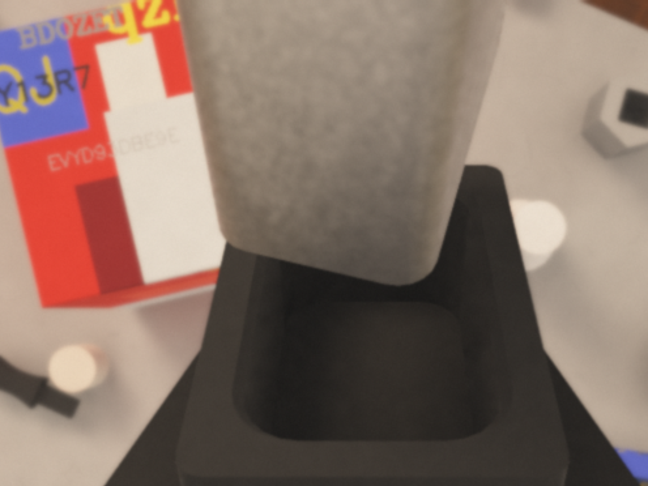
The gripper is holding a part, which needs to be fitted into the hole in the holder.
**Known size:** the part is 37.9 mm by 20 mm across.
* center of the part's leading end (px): [372, 121]
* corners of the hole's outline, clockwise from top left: [277, 183], [466, 183], [509, 433], [235, 433]
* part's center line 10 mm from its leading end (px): [375, 36]
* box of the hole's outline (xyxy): [235, 183, 509, 433]
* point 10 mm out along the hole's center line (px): [372, 204]
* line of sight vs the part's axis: 47 degrees
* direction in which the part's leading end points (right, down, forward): [-0.03, 0.56, 0.83]
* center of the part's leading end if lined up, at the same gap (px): [372, 151]
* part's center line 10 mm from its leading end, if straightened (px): [372, 20]
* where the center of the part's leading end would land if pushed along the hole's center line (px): [372, 252]
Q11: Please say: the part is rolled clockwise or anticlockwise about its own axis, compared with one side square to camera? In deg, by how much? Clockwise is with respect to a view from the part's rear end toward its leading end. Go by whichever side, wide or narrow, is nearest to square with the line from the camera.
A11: 14 degrees clockwise
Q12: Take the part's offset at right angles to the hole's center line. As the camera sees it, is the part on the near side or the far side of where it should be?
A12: the far side
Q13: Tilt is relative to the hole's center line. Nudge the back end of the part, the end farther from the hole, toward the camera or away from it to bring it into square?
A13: Away from it
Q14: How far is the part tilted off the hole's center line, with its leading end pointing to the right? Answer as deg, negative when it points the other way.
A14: -2
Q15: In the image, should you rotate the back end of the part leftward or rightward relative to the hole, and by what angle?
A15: Leftward, 2°
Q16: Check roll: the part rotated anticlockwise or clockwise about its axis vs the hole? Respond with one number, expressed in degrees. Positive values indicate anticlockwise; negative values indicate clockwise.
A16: -15
